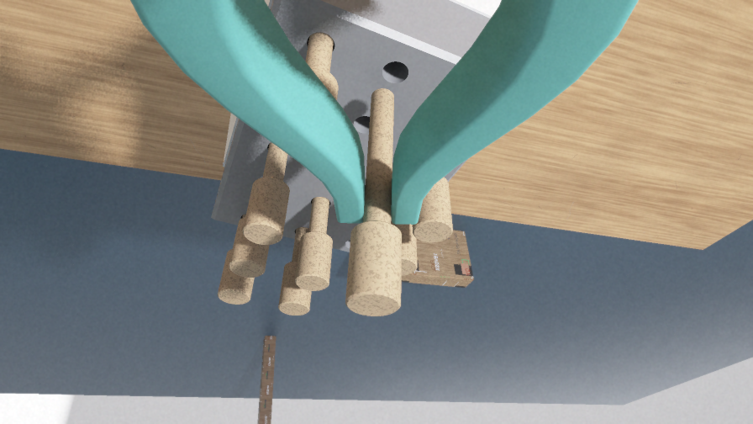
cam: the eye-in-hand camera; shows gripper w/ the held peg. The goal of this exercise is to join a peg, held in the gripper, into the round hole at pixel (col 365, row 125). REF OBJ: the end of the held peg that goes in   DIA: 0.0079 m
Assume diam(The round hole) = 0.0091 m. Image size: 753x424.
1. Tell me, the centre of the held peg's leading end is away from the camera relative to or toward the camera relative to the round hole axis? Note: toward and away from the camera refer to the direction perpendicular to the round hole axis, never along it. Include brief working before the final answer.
Leading end at [382, 97], round hole at [365, 125]
Gap along the axis ≈ 7.1 mm
Pushed straight in, it lands at [382, 84]
Its miss has a component of 41.5 px toward the camera
Scale that way ≈ 2.08 px/mm
Offset = 41.5 / 2.08 = 20.0 mm
Answer: Toward
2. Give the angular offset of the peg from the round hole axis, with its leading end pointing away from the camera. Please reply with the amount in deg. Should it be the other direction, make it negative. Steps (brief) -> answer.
Leading end at [382, 97]
50 mm back along its center line: [377, 217]
If it were straight, that would be at [381, 214]
The difference has a component of 2.5 px away from the camera
At about 2.08 px/mm, that's 2.5 / 2.08 = 1.2 mm
Its rear end leans asin(1.2 / 50) = 1° that way, so its leading end points toward the camera
Answer: -1
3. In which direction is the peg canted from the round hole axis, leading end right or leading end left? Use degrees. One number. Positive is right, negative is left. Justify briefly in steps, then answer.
Leading end at [382, 97]
50 mm back along its center line: [377, 217]
If it were straight, that would be at [381, 214]
The difference has a component of 3.7 px left
At about 3.52 px/mm, that's 3.7 / 3.52 = 1.1 mm
Its rear end leans asin(1.1 / 50) = 1° that way, so its leading end points right
Answer: 1
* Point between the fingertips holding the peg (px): [377, 203]
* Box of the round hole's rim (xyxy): [353, 116, 377, 133]
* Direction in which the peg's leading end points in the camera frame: [0.03, -0.81, 0.59]
